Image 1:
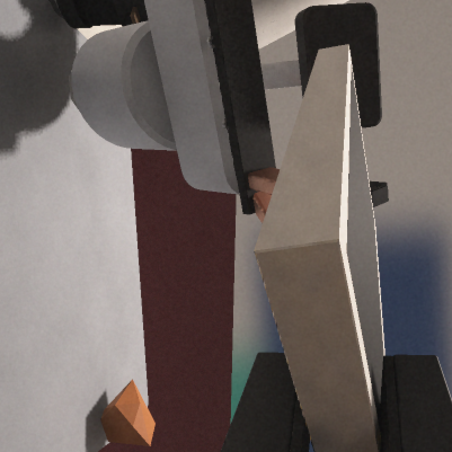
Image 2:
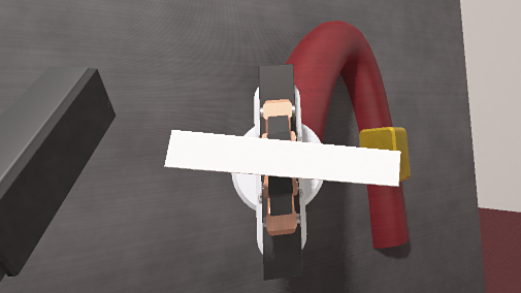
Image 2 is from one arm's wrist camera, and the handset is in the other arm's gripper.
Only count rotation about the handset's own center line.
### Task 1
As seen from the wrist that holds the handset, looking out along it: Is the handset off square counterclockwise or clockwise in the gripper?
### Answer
Counterclockwise

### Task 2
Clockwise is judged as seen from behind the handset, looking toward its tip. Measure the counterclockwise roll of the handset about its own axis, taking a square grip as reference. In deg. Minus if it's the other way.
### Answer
10

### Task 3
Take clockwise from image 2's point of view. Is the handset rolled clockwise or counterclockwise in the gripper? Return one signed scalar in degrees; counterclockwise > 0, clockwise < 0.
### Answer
-10

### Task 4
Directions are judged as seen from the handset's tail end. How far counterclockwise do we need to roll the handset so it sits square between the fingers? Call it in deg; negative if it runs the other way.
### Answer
-10
